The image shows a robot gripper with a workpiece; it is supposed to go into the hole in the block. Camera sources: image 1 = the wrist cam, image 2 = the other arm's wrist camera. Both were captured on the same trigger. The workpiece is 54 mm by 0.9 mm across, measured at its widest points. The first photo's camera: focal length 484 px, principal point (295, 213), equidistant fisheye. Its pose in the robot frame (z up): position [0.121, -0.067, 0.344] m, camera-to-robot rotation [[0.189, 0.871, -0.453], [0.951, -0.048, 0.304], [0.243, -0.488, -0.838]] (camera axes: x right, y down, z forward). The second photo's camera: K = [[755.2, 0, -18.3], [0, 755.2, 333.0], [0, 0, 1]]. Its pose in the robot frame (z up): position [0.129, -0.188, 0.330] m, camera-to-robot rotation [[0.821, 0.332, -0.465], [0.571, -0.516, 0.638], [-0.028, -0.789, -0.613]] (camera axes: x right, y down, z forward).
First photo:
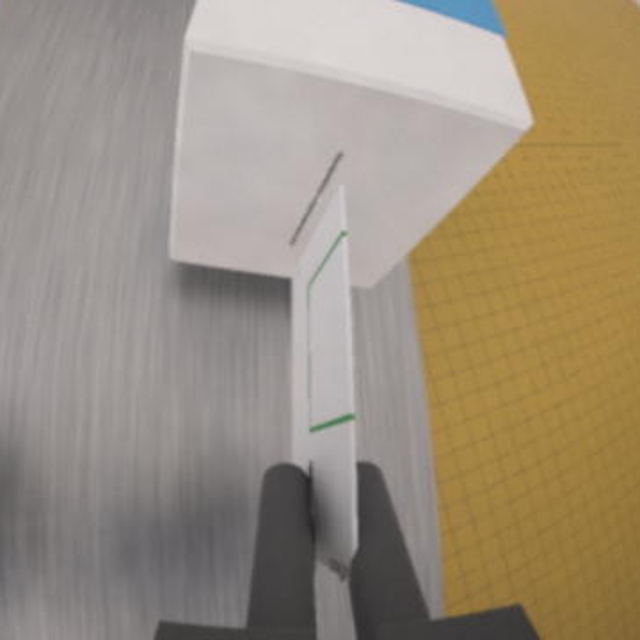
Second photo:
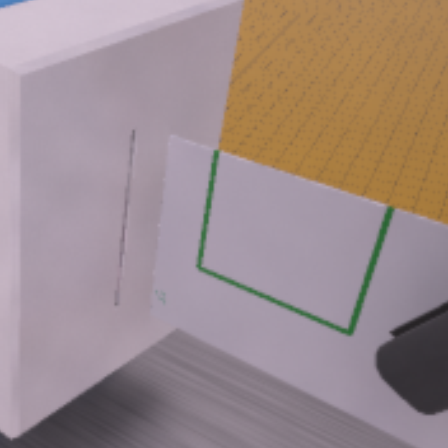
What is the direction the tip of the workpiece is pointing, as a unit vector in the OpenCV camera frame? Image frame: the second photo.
[-0.69, -0.43, 0.58]
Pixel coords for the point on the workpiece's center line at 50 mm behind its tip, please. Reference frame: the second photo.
(344, 309)
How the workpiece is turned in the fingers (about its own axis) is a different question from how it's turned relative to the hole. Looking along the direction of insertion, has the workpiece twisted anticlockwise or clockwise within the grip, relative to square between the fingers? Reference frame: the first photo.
clockwise
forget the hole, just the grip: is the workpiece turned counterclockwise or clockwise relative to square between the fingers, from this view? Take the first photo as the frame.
clockwise
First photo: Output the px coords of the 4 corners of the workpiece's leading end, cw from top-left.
(338, 187), (341, 187), (295, 272), (293, 271)
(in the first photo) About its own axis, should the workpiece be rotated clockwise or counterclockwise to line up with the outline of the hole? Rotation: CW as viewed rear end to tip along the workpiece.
clockwise
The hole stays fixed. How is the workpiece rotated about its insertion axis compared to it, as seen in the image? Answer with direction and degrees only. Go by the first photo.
counterclockwise 2 degrees
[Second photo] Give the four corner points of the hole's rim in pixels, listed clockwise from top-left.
(132, 135), (136, 133), (119, 303), (115, 305)
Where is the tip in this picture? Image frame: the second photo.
(159, 232)
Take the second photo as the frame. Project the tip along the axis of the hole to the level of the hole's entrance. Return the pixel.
(126, 217)
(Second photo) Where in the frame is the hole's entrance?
(125, 225)
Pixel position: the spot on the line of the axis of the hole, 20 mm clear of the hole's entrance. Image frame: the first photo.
(310, 268)
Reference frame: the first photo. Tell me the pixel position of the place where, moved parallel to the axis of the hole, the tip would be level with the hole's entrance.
(314, 202)
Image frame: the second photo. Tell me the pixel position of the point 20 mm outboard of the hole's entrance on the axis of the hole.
(185, 253)
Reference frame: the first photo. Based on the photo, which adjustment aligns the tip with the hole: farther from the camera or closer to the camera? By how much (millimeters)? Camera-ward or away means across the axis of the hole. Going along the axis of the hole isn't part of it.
farther, 3 mm
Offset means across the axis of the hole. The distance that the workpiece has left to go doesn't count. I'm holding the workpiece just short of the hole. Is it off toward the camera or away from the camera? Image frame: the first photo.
It's off toward the camera.
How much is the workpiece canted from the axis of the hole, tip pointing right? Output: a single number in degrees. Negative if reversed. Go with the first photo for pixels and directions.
-2
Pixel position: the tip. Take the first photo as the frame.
(313, 236)
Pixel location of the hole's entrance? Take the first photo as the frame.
(312, 207)
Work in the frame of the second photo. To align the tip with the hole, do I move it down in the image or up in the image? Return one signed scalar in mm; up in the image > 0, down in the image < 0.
-2
